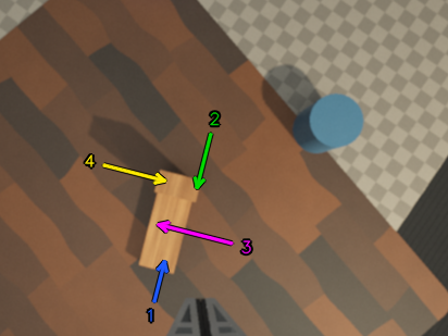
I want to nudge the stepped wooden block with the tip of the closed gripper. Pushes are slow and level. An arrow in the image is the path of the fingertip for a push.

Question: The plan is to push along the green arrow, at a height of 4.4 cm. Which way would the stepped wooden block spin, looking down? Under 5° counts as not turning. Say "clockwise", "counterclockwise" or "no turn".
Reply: clockwise
